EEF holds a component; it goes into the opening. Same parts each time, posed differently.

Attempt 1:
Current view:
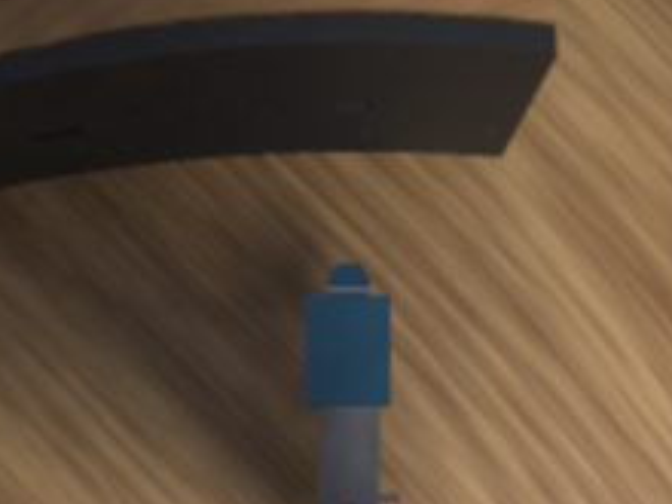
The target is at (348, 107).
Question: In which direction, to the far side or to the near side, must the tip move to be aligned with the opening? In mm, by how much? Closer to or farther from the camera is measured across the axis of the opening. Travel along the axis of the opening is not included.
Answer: 0.0 mm
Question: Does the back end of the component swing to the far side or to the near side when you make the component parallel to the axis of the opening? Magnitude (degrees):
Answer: 0°

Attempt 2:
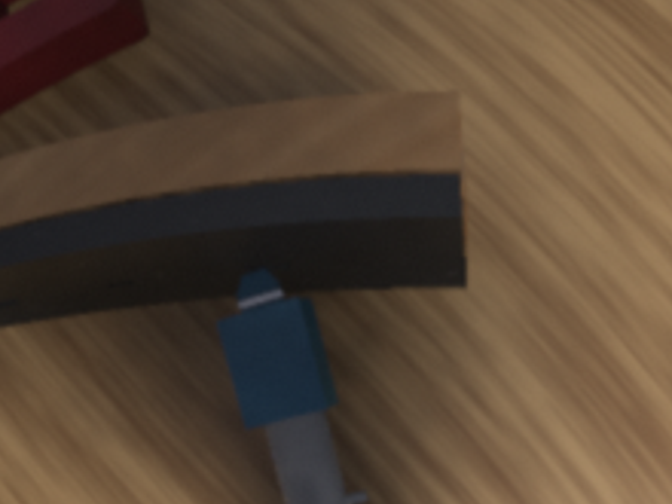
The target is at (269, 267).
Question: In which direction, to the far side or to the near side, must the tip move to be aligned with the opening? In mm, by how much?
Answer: near side, 0.6 mm
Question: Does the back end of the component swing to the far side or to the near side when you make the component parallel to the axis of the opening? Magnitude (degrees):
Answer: near side, 4°

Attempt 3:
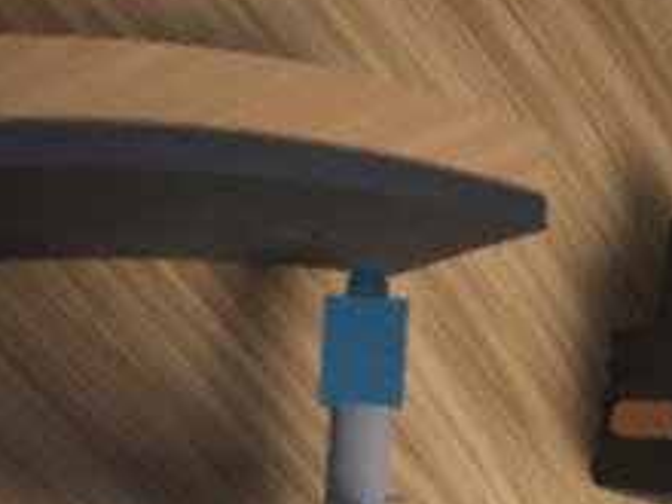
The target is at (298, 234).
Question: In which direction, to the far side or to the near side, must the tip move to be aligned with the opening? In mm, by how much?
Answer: near side, 5.4 mm
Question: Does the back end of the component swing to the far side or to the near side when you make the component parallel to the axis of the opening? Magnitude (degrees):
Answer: far side, 1°

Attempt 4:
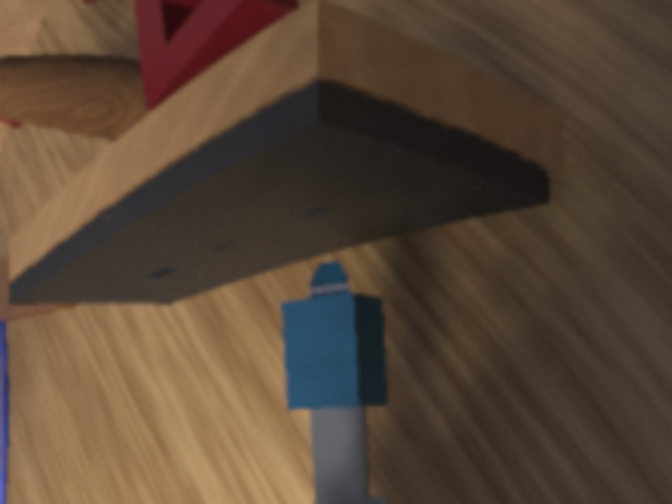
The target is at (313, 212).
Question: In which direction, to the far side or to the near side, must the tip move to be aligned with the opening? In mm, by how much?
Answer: near side, 1.0 mm
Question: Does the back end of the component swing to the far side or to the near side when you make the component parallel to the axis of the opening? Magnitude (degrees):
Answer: near side, 1°

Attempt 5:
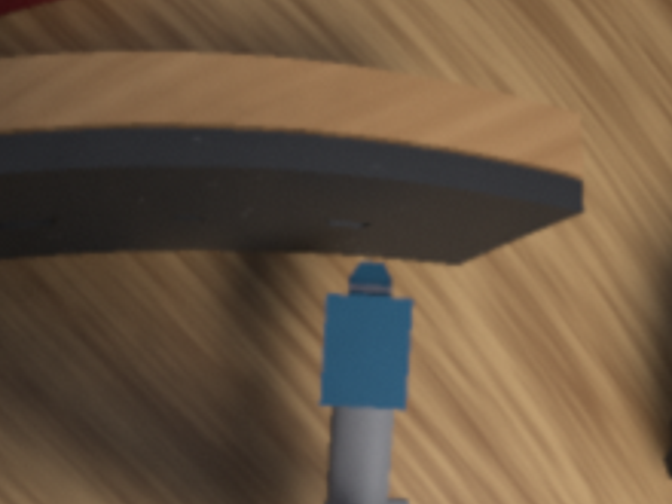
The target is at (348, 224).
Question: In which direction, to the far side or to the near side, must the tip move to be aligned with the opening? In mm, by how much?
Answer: far side, 2.0 mm
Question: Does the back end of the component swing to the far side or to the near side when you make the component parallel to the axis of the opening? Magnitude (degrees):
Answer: near side, 3°

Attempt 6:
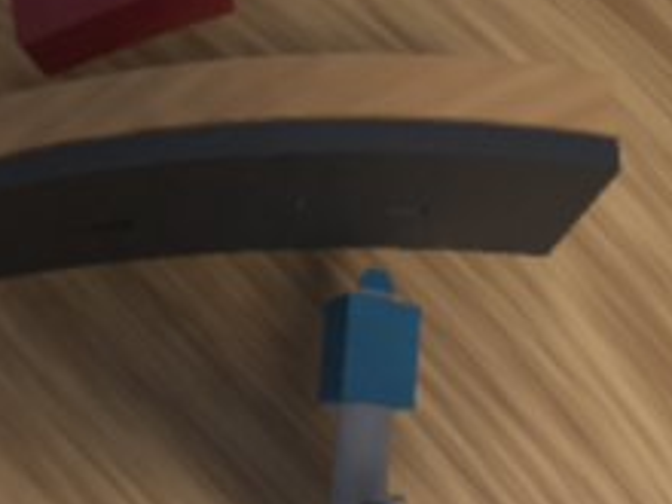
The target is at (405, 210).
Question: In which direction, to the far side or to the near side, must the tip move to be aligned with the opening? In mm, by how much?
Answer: near side, 1.0 mm
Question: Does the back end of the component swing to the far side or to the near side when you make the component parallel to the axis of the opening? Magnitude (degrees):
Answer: 0°

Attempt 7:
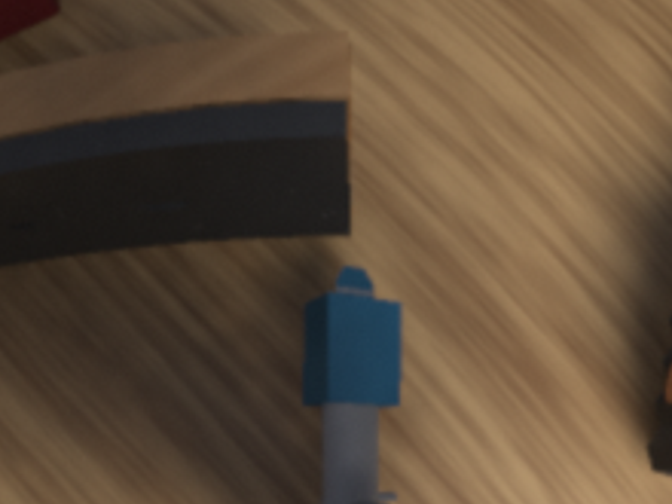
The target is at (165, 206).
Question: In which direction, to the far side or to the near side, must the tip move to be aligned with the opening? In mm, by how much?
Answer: near side, 2.6 mm
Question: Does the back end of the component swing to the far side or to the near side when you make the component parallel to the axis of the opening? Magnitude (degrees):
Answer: far side, 1°

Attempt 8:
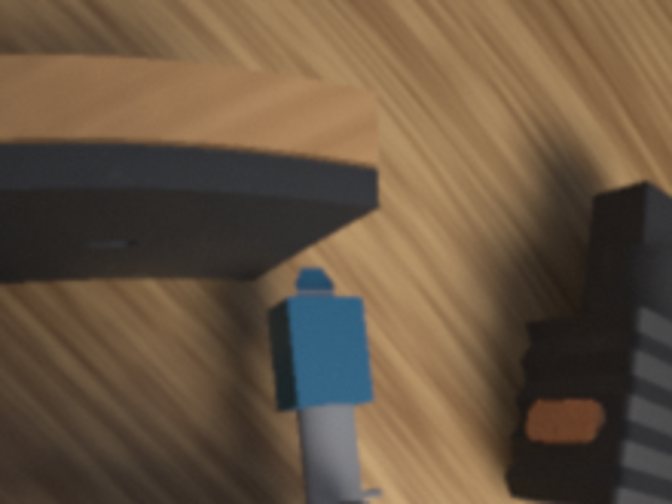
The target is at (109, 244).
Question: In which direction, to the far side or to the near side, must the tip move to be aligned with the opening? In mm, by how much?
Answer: near side, 13.9 mm
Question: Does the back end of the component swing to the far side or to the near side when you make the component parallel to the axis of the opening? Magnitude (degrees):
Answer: far side, 2°
